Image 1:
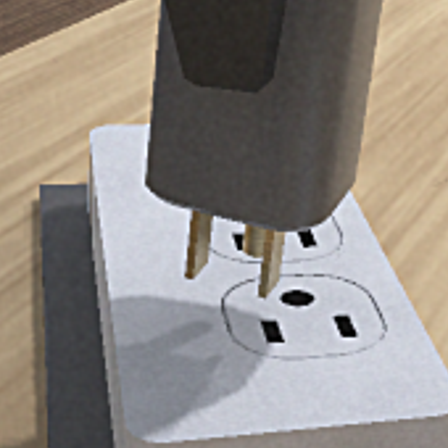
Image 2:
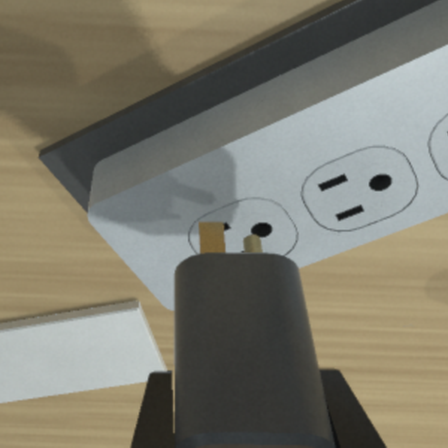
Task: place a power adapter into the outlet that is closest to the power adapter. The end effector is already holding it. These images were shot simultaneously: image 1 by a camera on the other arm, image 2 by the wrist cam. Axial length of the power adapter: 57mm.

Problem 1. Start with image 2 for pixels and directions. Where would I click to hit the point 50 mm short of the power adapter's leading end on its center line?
(248, 437)

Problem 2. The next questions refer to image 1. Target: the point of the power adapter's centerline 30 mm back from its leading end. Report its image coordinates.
(262, 106)

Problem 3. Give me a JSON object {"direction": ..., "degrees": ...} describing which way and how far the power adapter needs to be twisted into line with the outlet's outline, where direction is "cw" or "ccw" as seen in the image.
{"direction": "ccw", "degrees": 29}

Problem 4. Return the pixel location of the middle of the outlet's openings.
(303, 314)

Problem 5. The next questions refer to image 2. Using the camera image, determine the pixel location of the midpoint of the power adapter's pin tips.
(229, 239)

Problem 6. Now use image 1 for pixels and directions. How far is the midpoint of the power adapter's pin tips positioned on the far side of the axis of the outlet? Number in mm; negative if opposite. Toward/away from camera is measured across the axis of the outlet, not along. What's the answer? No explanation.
-2.0

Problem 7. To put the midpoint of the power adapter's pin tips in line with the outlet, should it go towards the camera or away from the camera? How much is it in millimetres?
away, 2.0 mm

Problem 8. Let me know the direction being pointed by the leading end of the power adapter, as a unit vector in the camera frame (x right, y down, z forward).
[-0.18, 0.92, 0.36]

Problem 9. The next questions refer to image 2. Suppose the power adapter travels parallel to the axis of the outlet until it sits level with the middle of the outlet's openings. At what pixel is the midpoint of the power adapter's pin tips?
(226, 213)

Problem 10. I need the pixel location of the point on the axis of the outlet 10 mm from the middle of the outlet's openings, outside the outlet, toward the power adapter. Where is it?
(247, 264)

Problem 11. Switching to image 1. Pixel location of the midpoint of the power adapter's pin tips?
(243, 267)

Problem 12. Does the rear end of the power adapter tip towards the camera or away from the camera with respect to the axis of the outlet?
towards

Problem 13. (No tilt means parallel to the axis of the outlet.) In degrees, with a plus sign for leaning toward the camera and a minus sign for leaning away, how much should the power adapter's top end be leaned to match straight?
-2°

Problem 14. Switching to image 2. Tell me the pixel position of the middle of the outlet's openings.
(243, 237)

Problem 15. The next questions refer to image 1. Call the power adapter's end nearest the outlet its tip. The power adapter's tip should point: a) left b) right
b

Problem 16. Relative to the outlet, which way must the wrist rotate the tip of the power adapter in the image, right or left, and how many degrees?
Right, 4 degrees

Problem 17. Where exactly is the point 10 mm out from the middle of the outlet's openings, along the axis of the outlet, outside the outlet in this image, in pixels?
(306, 263)

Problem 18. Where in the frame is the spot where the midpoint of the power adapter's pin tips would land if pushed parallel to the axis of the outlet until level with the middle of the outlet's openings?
(241, 318)

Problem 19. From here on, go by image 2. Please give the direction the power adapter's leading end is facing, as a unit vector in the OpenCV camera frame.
[0.02, -0.61, 0.79]
